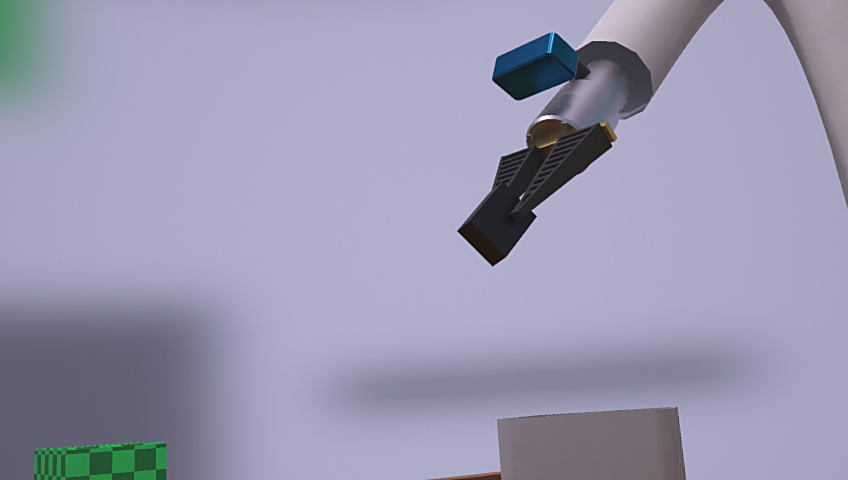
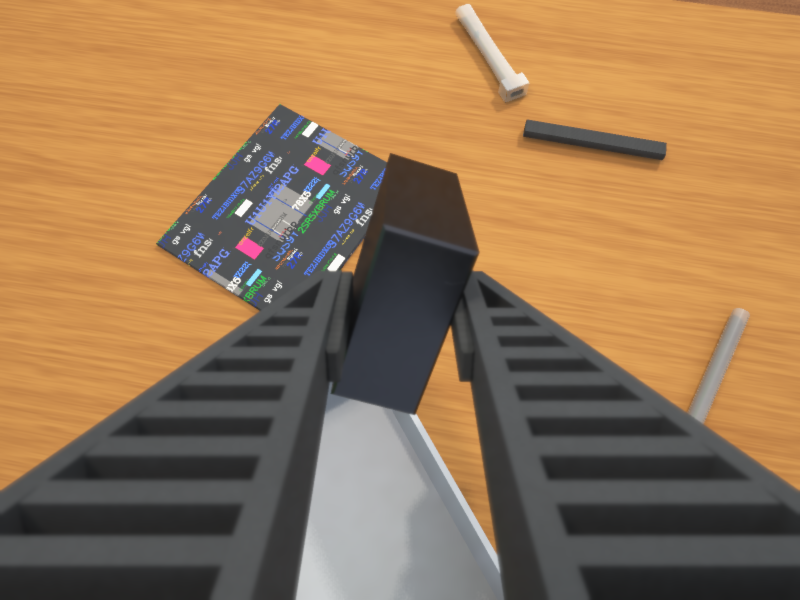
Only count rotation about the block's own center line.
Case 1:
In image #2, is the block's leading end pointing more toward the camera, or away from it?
away
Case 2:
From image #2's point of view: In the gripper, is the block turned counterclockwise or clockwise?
clockwise
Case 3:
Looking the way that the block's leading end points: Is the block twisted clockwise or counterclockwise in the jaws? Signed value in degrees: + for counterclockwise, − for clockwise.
-17.1
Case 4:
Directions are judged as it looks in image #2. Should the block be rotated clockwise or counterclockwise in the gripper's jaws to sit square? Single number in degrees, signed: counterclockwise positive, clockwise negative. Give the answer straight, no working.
+17.1
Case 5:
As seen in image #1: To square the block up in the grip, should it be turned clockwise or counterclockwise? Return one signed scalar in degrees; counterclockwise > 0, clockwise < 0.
-17.1
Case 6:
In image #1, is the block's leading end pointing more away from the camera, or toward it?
toward
